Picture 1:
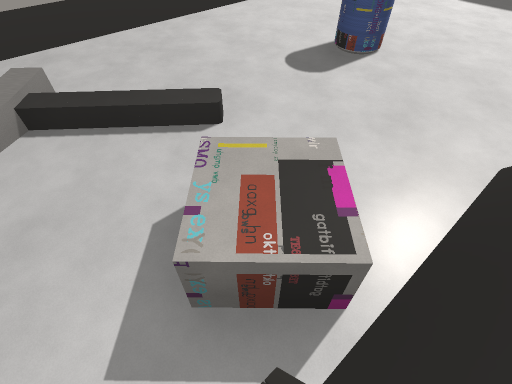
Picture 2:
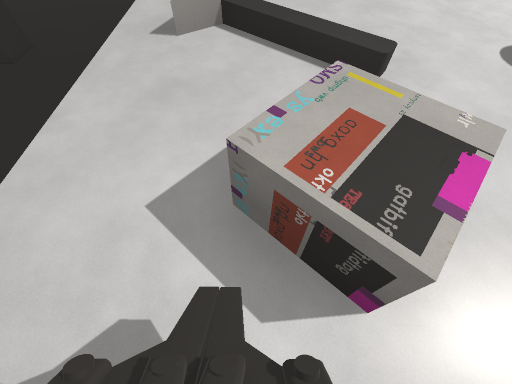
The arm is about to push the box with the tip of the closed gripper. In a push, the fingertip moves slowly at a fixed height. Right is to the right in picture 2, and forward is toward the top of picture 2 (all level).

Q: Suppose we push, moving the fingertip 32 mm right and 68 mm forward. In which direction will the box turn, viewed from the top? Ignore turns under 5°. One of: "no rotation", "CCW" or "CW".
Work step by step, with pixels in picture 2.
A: The push goes from (219, 319) to (297, 164).
In picture 2, it goes mostly up.
The center of mass is at (351, 171). Projected to the push's height, it's at (357, 159).
The push's line passes left of the center of mass.
Pushing up, left of the center of mass, turns it clockwise.
Answer: CW

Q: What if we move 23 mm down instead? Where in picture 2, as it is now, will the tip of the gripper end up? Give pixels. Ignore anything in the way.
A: (225, 328)

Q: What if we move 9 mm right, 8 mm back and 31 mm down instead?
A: (247, 352)

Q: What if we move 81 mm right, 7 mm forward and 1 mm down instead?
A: (455, 299)

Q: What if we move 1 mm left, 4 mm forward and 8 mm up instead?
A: (215, 300)

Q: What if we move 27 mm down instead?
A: (226, 329)

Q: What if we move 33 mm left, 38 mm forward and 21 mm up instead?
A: (126, 185)
